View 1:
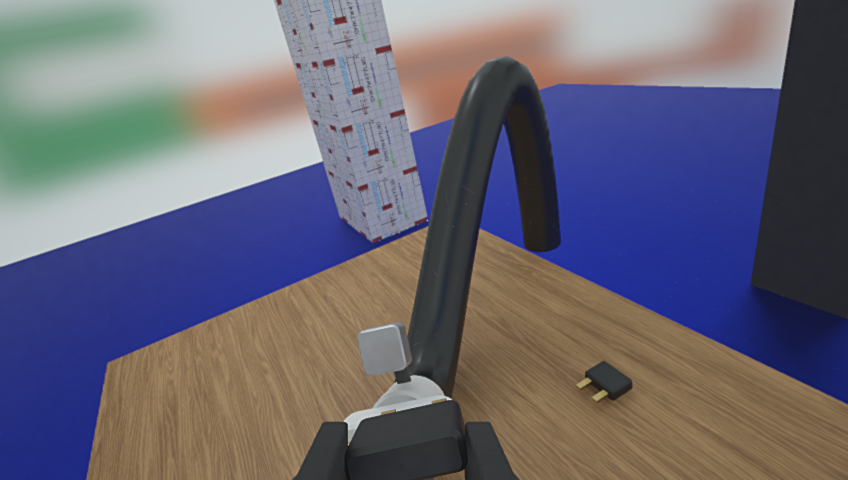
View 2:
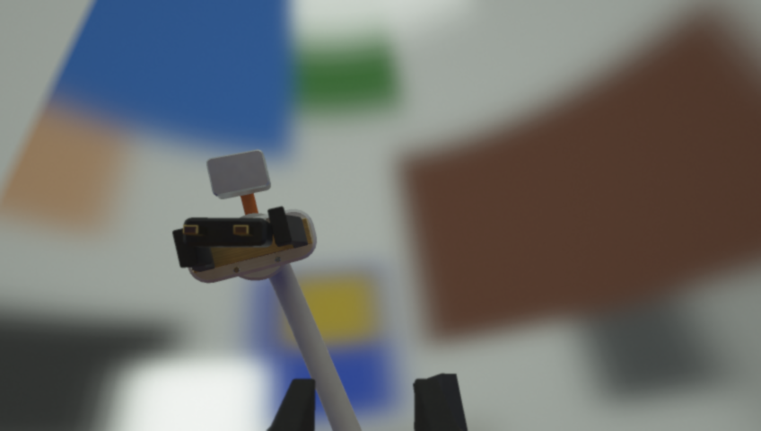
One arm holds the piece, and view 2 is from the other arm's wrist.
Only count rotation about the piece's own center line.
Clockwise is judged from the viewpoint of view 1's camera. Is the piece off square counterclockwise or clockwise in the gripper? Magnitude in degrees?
14.2° counterclockwise
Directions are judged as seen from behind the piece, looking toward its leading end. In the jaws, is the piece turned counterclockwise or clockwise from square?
Counterclockwise
